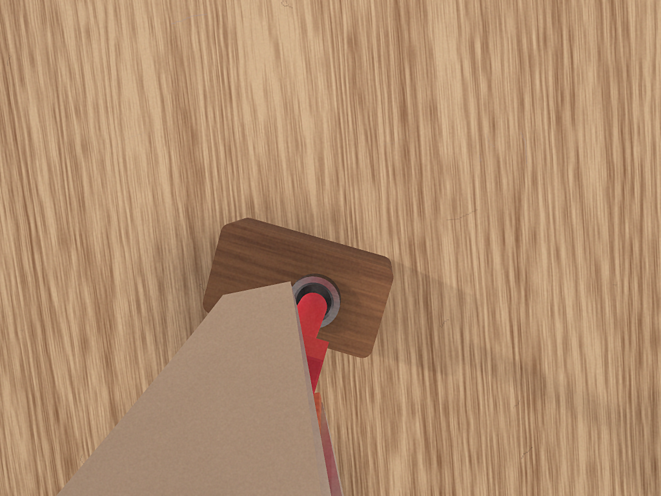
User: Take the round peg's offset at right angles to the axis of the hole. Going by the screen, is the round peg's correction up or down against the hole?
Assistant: The correction is up on the screen.
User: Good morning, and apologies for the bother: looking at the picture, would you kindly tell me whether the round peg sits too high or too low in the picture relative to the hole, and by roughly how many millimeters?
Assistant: Too low, by 0.9 mm
